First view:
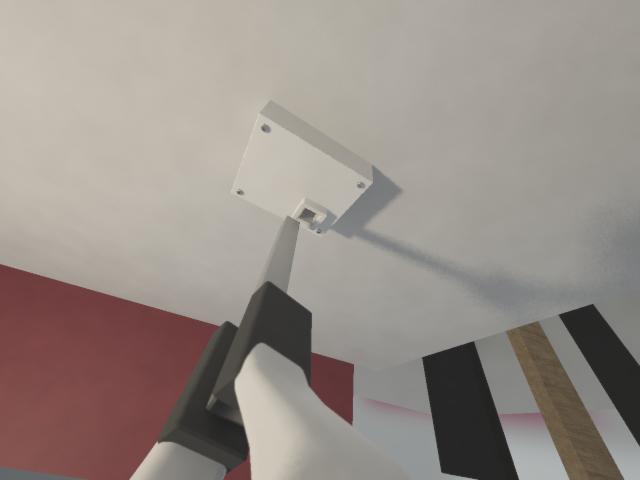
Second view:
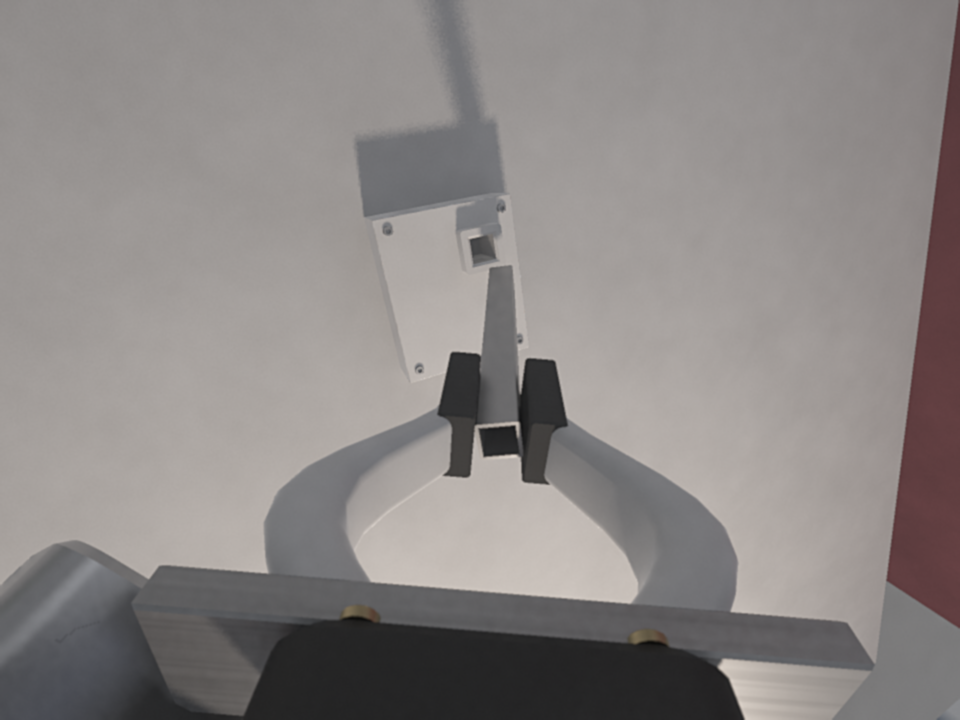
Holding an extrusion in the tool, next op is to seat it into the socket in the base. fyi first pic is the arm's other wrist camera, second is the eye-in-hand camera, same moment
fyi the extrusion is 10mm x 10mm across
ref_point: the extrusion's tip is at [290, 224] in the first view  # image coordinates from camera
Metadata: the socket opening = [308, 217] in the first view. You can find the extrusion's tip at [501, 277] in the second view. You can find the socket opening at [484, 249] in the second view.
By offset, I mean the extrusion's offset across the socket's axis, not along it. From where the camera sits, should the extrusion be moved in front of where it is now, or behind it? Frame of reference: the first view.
behind

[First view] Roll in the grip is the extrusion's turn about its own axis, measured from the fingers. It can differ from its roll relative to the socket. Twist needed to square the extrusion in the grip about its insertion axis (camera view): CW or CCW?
CW

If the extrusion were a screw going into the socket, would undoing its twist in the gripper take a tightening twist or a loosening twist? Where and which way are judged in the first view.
It would take a tightening twist of 12.2 degrees.

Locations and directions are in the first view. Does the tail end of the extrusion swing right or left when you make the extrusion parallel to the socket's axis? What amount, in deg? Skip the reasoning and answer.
Left, 1.5 degrees

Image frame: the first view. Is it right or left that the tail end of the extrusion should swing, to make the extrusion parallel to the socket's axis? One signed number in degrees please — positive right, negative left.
-1.5

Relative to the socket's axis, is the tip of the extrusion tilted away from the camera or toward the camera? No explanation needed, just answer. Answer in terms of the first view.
Away

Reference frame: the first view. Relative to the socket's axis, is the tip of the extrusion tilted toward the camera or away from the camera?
Away

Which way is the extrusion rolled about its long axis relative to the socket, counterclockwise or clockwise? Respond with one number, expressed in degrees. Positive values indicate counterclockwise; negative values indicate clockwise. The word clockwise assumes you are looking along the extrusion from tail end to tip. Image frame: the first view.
0.0
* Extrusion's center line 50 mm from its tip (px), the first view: [278, 262]
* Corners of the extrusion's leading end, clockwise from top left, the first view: [287, 214], [300, 222], [292, 234], [279, 227]
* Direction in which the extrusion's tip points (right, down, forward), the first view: [0.00, -0.36, 0.93]
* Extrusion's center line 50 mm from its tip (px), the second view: [501, 326]
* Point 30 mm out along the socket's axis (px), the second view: [512, 258]
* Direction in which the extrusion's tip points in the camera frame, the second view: [0.04, -0.47, 0.88]
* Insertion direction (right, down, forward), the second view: [-0.37, -0.30, 0.88]
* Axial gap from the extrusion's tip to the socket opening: 13.1 mm
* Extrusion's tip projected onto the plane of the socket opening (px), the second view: [490, 272]
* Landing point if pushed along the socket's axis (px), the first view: [294, 211]
